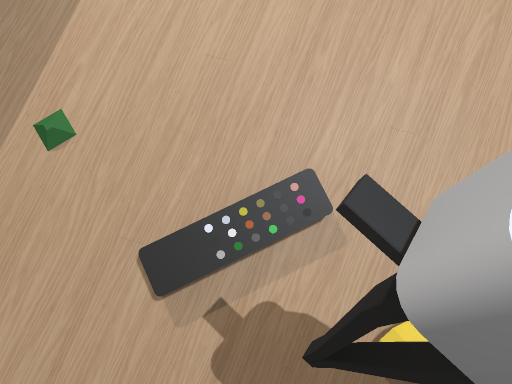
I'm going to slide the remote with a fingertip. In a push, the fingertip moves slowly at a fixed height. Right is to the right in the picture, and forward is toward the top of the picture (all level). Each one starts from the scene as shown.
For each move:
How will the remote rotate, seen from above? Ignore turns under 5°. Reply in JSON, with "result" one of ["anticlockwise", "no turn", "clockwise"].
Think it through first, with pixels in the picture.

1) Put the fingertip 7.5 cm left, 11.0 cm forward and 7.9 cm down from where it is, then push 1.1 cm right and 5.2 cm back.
Center of mass: [237, 231]
Path: [209, 193] to [221, 252]
Looking along the push, its line passes 1.7 cm right of the center of mass.
Pushing on the right turns it counterclockwise.
Answer: {"result": "anticlockwise"}

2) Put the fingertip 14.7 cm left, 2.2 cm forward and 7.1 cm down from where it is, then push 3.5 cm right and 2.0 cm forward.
Center of mass: [237, 231]
Path: [119, 297] to [162, 272]
Looking along the push, its line passes 0.1 cm left of the center of mass.
That leaves almost no lever to turn it.
Answer: {"result": "no turn"}

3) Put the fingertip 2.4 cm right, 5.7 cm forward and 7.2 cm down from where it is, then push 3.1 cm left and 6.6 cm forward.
Center of mass: [237, 231]
Path: [325, 254] to [287, 177]
Looking along the push, its line passes 5.9 cm right of the center of mass.
Pushing on the right turns it counterclockwise.
Answer: {"result": "anticlockwise"}

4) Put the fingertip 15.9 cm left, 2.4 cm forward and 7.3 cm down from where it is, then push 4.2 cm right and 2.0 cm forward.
Center of mass: [237, 231]
Path: [105, 295] to [157, 270]
The line of the push goes through the center of mass.
That leaves almost no lever to turn it.
Answer: {"result": "no turn"}
